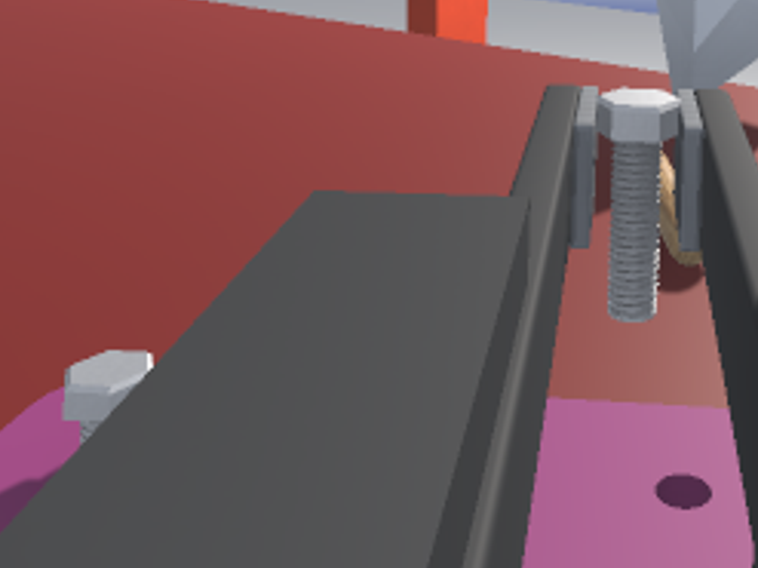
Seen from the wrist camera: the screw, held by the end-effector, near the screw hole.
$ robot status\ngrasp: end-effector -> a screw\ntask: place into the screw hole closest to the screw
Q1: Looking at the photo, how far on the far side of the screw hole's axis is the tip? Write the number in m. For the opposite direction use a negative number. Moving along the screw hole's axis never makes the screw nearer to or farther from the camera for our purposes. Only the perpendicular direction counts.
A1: 0.001
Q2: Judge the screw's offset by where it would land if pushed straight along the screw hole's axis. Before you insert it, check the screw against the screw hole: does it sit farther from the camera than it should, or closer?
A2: Farther
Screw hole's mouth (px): (683, 491)
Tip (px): (631, 312)
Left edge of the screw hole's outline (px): (655, 489)
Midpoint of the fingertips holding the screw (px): (635, 140)
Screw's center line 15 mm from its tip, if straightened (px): (636, 185)
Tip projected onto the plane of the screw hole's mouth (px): (626, 481)
